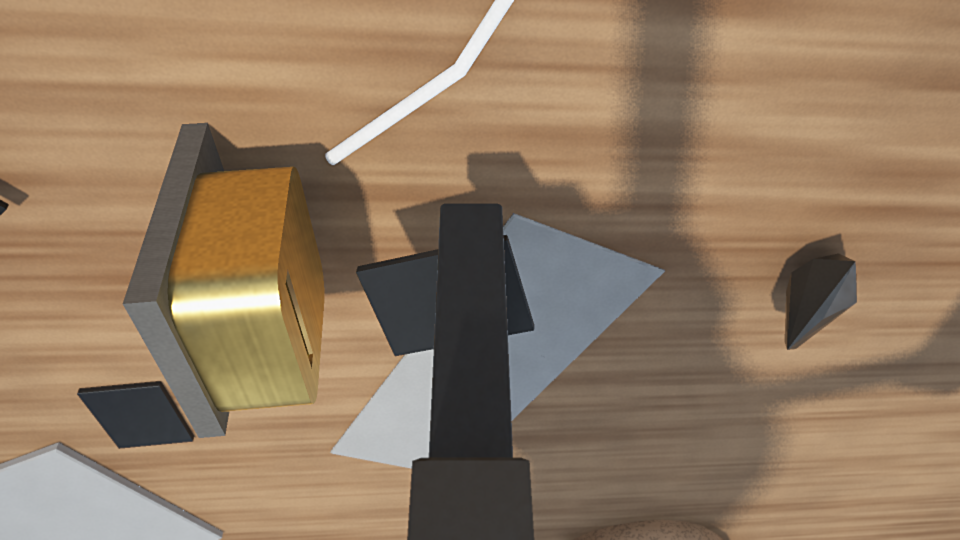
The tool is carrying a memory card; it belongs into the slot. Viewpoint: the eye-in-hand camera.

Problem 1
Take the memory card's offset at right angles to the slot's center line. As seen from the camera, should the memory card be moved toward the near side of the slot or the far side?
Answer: near
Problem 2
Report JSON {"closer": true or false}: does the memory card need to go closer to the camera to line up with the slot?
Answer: {"closer": true}
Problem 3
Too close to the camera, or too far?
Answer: Too far.
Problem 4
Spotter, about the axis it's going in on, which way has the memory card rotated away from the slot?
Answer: Clockwise
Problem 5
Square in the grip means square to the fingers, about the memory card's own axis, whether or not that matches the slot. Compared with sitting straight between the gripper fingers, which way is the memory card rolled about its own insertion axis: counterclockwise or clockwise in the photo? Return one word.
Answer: clockwise
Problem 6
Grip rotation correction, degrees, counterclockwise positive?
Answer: +11°
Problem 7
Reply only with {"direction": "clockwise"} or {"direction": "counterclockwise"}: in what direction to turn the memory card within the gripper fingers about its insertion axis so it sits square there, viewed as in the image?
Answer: {"direction": "counterclockwise"}
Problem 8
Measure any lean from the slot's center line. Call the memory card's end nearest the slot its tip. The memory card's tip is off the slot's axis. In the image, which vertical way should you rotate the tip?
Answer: Up
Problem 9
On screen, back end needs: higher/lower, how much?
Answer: Lower, 6°
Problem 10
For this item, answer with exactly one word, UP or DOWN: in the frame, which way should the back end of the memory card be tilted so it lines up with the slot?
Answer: DOWN
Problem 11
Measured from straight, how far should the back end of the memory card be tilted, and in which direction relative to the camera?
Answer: 14°, away from the camera
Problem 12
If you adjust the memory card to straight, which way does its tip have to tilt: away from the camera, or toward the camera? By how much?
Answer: Toward the camera, 14 degrees
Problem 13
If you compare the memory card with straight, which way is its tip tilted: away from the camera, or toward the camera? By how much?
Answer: Away from the camera, 14 degrees
